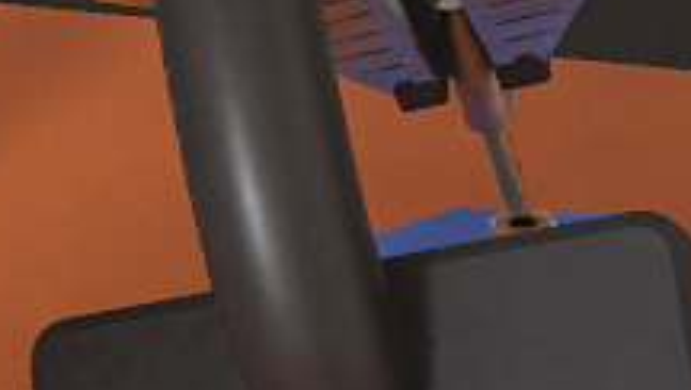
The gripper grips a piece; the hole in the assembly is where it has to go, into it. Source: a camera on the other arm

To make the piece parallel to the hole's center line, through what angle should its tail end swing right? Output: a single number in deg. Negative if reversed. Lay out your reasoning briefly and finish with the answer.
Tip at (521, 212)
30 mm back along its center line: (469, 50)
If it were straight, that would be at (524, 29)
The difference has a component of 53.8 px left
At about 6.83 px/mm, that's 53.8 / 6.83 = 7.9 mm
Its tail end leans asin(7.9 / 30) = 15° that way, so its tip points right
Answer: 15
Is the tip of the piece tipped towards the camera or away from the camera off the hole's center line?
Away
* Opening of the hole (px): (523, 222)
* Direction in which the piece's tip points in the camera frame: [0.34, 0.77, 0.54]
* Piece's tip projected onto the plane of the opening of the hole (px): (521, 222)
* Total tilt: 18°
